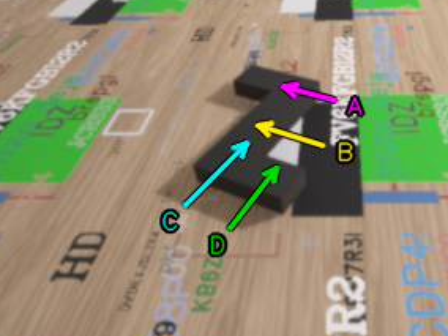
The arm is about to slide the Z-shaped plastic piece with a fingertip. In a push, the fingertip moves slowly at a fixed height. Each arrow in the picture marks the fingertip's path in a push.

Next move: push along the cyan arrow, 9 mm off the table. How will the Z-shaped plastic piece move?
It slides along with almost no turn.
